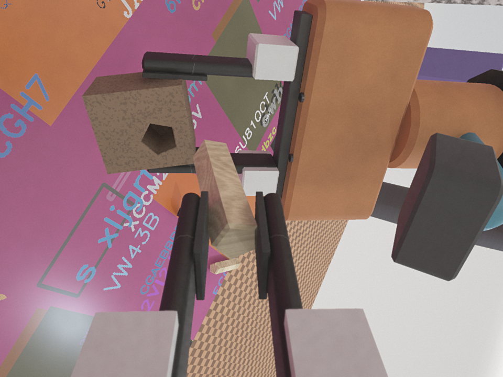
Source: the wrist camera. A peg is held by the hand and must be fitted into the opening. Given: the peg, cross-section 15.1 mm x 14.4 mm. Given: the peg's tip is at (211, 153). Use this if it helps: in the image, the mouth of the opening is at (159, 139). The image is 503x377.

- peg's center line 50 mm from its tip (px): (233, 227)
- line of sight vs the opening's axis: 26°
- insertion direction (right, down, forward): [-0.12, -0.54, 0.84]
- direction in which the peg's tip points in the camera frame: [-0.23, -0.55, 0.81]
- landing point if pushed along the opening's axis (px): (209, 130)
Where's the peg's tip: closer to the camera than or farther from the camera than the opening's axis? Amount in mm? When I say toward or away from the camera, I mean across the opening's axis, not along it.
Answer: closer, 7.0 mm
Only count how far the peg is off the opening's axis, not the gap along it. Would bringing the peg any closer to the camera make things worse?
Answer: Yes
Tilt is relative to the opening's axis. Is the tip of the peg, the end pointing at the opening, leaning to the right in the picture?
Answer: No
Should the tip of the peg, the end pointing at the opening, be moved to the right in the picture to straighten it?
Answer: Yes
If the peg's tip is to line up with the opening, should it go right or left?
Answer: left
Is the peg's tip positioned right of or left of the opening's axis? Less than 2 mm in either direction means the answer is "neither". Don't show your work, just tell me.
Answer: right
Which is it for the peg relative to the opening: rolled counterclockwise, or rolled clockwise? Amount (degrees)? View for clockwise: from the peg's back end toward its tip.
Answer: clockwise, 3°
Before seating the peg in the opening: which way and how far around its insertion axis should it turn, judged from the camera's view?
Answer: counterclockwise 3°
